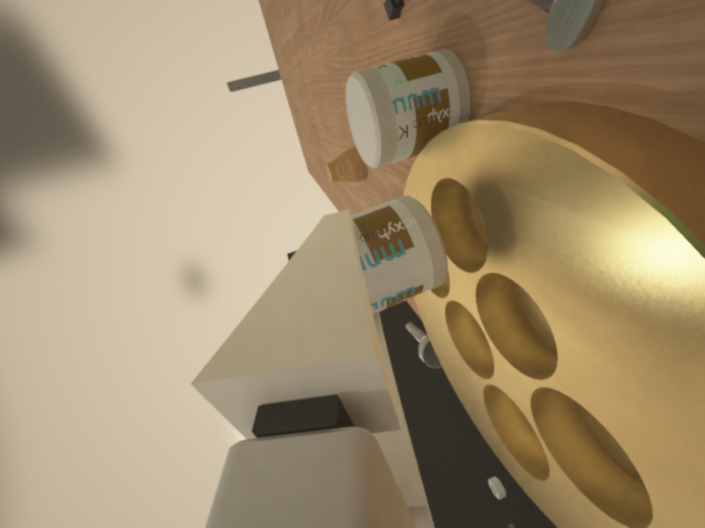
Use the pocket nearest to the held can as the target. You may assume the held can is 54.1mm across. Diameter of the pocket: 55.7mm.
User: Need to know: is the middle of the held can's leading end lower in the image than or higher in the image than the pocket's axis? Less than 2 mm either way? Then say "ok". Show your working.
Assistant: Leading end at x=423, y=240, pocket at x=455, y=226
Gap along the axis ≈ 19.8 mm
Pushed straight in, it lands at x=454, y=229
Its miss has a component of 1.8 px down in the image
Scale that way ≈ 1.75 px/mm
Offset = 1.8 / 1.75 = 1.0 mm
Final answer: ok
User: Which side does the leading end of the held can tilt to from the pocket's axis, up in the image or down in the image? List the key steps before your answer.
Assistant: Leading end at x=423, y=240
30 mm back along its center line: x=374, y=259
If it were straight, that would be at x=374, y=257
The difference has a component of 2.5 px down in the image
At about 1.81 px/mm, that's 2.5 / 1.81 = 1.4 mm
Its back end leans asin(1.4 / 30) = 3° that way, so its leading end points up in the image
Final answer: Up
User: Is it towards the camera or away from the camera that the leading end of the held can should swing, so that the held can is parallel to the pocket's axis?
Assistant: Away
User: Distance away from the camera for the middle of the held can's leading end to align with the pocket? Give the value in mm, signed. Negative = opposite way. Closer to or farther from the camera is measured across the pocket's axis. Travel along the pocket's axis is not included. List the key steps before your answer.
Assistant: Leading end at x=423, y=240, pocket at x=455, y=226
Gap along the axis ≈ 19.8 mm
Pushed straight in, it lands at x=454, y=229
Its miss has a component of 2.0 px away from the camera
Scale that way ≈ 0.86 px/mm
Offset = 2.0 / 0.86 = 2.3 mm
Final answer: -2.3
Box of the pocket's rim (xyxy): [430, 177, 488, 272]
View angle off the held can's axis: 70°
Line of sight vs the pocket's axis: 62°
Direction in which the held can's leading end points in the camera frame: [0.92, -0.37, 0.10]
